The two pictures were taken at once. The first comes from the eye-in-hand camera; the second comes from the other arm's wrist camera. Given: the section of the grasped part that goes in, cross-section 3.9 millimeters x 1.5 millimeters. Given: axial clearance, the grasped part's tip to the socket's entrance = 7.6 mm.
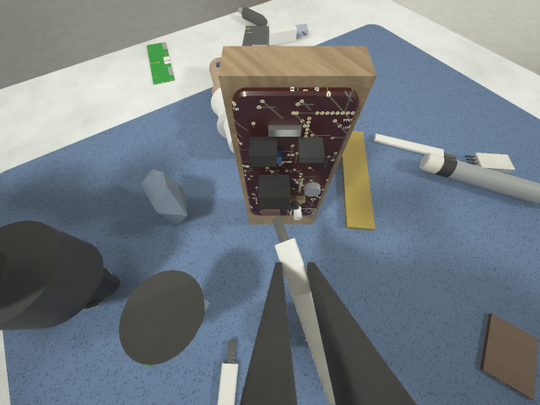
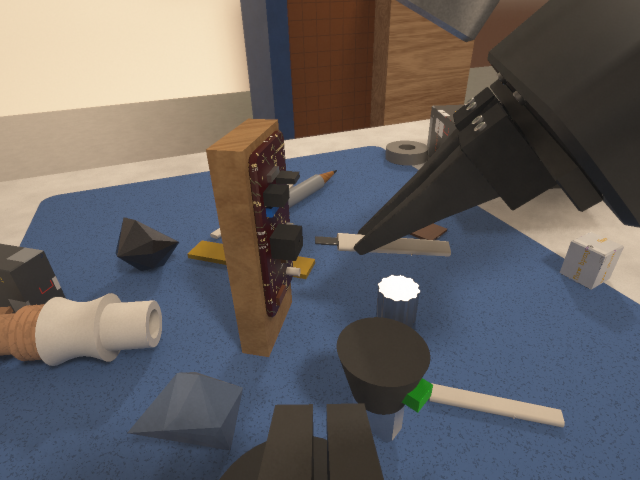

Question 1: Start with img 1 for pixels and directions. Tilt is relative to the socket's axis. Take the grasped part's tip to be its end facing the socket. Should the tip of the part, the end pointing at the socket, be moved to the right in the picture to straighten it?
Yes
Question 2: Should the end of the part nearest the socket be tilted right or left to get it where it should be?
right
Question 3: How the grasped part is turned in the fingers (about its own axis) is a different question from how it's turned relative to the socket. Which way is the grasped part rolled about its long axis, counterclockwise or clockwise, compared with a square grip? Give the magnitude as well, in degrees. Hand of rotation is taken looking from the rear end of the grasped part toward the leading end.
Unclear from this view: somewhere between 12.0° counterclockwise and 46.0° counterclockwise. I'd look again from closer, or from another side.
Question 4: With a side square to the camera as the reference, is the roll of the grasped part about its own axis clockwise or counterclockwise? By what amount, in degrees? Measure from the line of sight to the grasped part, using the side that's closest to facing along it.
Hard to tell from this view: probably between 22.0° clockwise and 29.0° counterclockwise. A closer look or another angle would help.
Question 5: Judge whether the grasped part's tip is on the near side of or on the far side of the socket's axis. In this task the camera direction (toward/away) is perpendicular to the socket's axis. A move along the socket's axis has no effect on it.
near side
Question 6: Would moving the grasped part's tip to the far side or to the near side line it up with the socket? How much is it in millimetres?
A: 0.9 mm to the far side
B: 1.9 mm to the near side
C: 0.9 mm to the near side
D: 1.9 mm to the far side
D
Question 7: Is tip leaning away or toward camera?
toward
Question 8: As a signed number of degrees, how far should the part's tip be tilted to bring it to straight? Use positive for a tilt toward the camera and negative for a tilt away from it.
-10.4°
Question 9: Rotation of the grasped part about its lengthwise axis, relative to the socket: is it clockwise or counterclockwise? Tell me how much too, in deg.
Unclear from this view: probably between 17.0° counterclockwise and 51.0° counterclockwise. A closer look or another angle would help.
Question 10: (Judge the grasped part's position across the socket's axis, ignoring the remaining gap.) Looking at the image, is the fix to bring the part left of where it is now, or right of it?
The fix is to bring it left.
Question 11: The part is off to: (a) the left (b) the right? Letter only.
b
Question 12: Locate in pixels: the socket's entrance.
[274, 203]
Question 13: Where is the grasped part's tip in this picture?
[276, 217]
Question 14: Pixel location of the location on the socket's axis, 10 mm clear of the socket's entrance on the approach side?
[274, 224]
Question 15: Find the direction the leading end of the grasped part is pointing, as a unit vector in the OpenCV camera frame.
[-0.31, -0.90, 0.29]
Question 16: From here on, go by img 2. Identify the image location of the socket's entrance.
[299, 243]
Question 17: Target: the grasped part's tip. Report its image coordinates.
[315, 240]
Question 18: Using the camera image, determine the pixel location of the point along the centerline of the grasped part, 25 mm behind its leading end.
[367, 243]
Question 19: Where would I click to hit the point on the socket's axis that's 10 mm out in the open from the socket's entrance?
[320, 245]
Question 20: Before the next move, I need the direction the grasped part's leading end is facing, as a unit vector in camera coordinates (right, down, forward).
[-0.98, -0.06, -0.16]
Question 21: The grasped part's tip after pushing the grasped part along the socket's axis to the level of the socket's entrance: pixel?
[299, 238]
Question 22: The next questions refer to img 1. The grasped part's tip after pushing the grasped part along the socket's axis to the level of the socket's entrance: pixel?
[275, 201]
